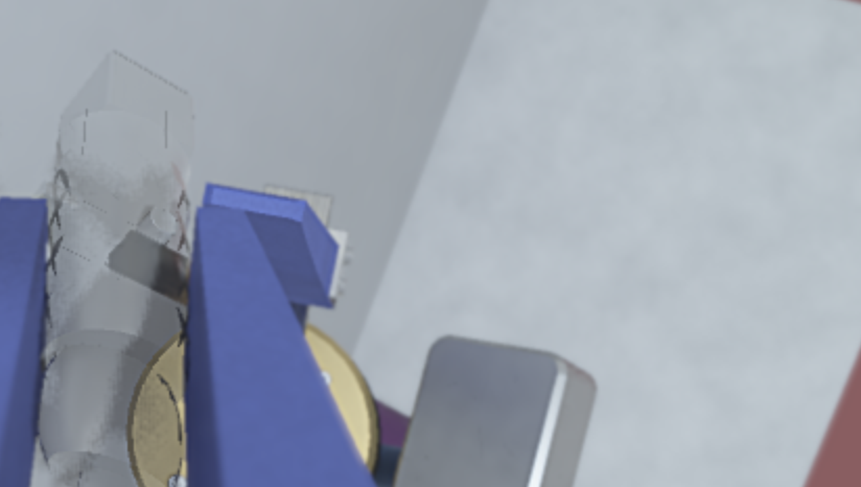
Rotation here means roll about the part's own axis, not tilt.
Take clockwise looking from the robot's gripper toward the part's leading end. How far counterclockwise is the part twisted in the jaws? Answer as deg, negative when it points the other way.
-31
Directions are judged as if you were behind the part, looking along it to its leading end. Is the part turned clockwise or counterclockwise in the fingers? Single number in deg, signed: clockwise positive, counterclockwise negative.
31
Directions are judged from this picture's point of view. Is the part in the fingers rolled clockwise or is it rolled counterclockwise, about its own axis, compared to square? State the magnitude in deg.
Clockwise, 31°
